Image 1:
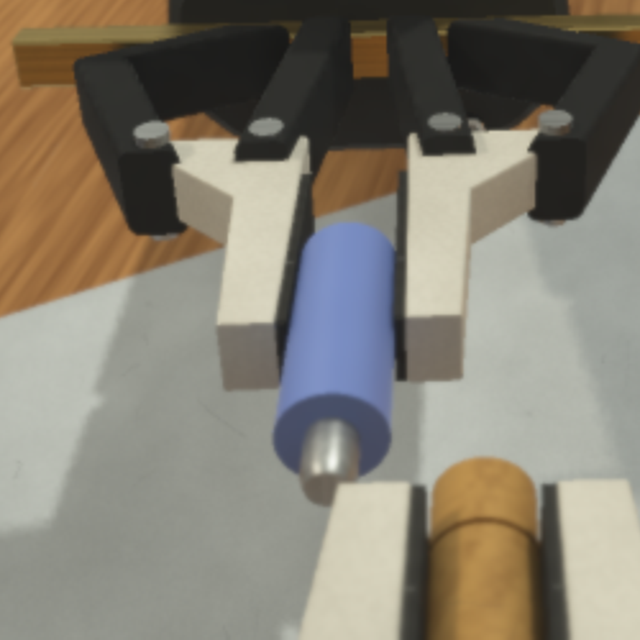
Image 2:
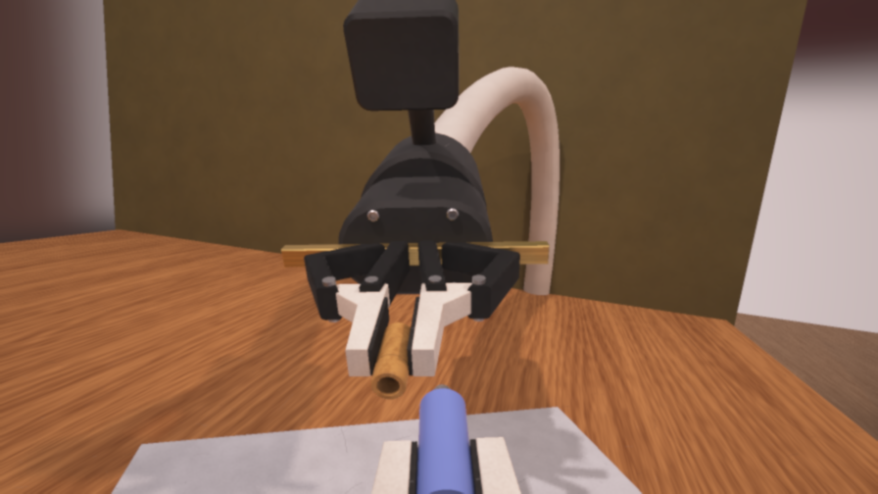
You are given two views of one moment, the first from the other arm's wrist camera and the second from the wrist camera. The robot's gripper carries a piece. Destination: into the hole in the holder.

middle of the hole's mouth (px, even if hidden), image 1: [484, 494]
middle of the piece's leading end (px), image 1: [327, 489]
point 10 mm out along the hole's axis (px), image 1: [483, 415]
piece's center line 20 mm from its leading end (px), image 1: [341, 339]
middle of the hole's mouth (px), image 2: [388, 386]
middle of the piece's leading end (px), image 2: [442, 391]
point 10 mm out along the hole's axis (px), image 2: [382, 415]
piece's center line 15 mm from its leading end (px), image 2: [443, 435]
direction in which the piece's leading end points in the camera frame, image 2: [-0.02, -0.35, 0.94]
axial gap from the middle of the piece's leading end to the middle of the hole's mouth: 1 mm
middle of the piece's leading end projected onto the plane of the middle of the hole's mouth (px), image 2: [442, 387]
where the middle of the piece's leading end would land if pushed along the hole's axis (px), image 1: [325, 500]

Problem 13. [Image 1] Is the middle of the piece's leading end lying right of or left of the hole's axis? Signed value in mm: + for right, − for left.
-14

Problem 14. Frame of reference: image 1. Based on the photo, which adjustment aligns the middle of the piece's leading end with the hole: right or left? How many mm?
14 mm right

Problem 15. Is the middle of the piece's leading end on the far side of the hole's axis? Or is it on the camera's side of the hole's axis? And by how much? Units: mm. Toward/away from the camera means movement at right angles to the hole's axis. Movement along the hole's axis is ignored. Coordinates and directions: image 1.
2 mm to the far side

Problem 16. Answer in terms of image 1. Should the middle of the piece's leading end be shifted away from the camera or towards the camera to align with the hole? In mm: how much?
2 mm towards

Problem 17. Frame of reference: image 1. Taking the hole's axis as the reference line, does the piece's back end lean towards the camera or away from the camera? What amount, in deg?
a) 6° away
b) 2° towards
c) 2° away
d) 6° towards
b

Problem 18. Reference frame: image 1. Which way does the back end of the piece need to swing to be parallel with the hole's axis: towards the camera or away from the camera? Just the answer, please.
away

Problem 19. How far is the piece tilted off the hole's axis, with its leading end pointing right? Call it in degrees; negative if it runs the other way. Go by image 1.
3

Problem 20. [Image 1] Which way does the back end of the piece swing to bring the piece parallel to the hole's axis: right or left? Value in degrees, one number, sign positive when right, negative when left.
3

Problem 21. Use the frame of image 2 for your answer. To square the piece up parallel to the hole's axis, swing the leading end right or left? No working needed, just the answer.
right

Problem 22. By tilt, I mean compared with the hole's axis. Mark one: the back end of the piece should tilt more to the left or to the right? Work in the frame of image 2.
left
